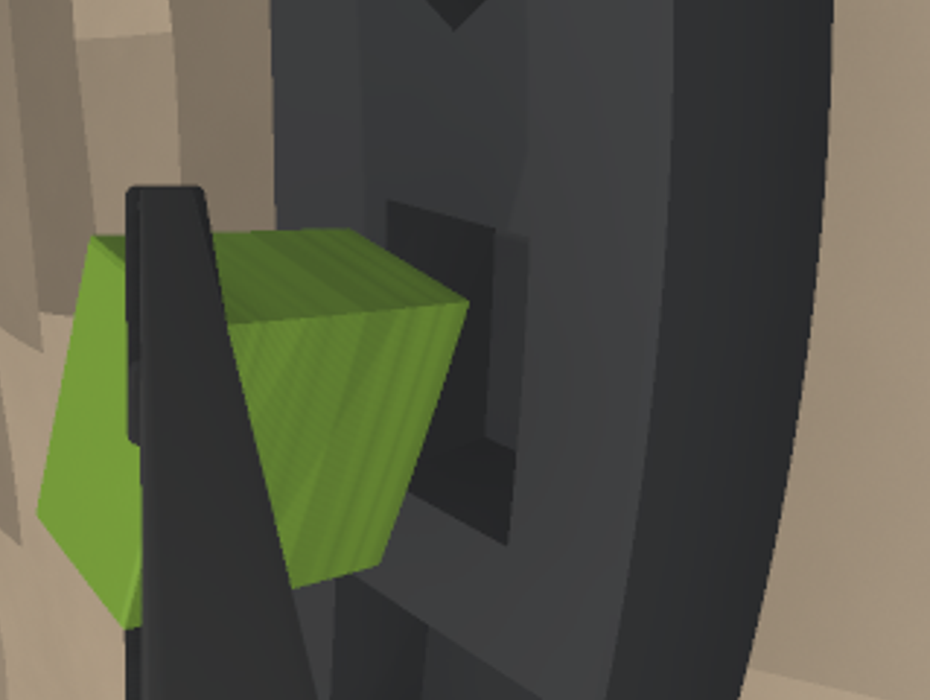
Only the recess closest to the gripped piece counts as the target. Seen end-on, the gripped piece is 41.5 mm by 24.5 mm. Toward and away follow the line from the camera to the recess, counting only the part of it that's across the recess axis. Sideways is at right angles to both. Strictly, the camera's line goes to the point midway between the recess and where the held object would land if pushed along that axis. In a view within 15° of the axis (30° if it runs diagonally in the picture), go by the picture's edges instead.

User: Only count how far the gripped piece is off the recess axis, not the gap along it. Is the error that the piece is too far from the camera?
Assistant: Yes

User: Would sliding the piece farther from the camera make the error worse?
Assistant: Yes

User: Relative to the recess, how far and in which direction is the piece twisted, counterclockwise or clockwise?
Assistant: It's twisted 11° clockwise.

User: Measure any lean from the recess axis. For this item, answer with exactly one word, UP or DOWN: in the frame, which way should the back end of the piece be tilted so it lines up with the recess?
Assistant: DOWN

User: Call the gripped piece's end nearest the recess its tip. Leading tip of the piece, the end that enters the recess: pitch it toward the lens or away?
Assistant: Toward the lens

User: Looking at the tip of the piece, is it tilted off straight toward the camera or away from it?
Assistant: Away

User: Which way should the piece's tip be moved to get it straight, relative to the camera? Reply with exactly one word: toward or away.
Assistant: toward
